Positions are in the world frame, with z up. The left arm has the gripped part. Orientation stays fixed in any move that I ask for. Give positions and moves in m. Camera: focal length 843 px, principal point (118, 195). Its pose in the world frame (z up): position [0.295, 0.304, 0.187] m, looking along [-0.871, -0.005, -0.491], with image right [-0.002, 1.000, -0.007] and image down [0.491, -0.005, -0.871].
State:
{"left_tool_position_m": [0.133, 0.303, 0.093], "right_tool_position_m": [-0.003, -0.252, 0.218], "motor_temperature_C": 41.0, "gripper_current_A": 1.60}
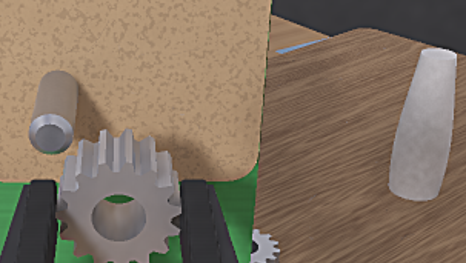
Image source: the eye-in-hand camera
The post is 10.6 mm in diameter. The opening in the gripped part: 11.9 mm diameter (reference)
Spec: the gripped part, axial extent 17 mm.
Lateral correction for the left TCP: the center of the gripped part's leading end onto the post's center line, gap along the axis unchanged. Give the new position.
[0.133, 0.287, 0.102]
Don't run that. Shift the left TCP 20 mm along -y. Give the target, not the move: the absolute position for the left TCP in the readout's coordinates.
[0.133, 0.283, 0.093]
